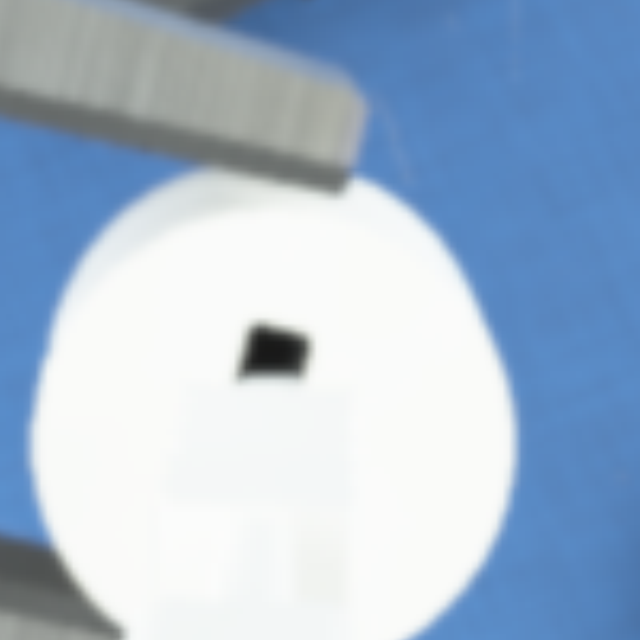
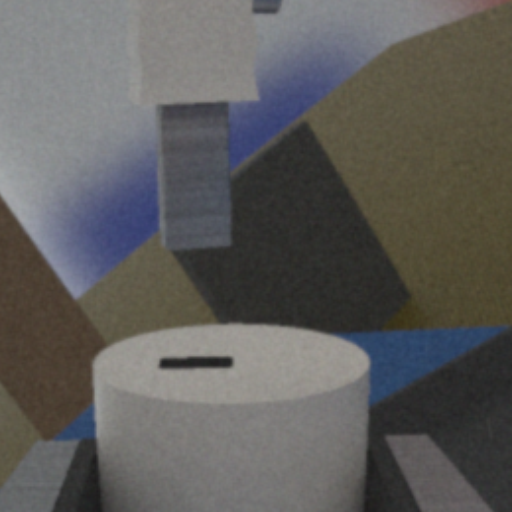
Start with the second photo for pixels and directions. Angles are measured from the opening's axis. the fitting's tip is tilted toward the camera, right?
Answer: no
